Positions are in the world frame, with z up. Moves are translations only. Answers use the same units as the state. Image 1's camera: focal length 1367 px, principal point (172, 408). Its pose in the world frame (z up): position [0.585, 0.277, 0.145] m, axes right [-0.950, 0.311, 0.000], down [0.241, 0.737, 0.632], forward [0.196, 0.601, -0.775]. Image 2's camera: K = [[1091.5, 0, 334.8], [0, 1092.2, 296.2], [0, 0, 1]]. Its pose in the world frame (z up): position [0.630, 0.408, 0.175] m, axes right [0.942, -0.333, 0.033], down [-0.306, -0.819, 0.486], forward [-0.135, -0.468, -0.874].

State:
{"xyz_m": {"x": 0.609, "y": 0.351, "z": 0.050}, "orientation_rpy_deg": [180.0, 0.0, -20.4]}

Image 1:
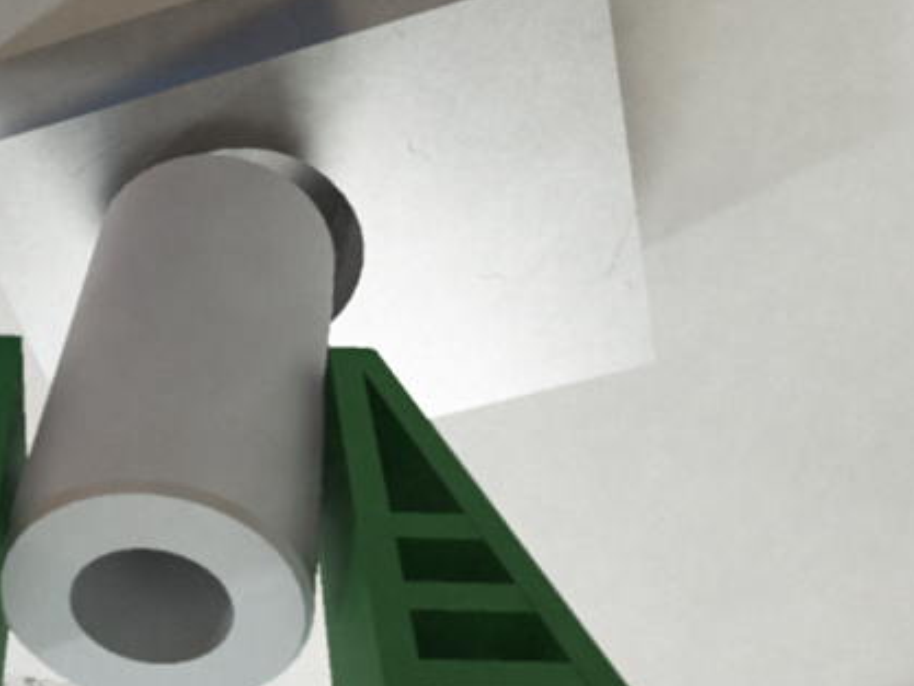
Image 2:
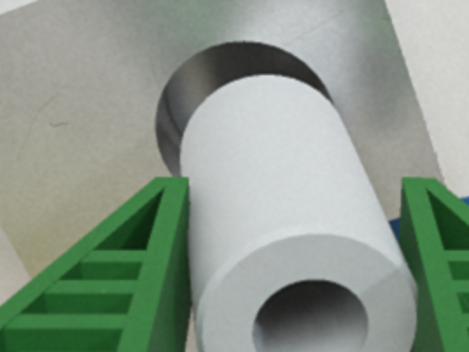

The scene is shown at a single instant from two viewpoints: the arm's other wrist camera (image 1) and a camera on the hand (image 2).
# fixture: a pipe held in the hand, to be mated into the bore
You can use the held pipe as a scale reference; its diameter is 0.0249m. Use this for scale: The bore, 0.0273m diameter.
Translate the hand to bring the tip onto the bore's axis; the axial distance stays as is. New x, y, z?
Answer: {"x": 0.607, "y": 0.354, "z": 0.050}
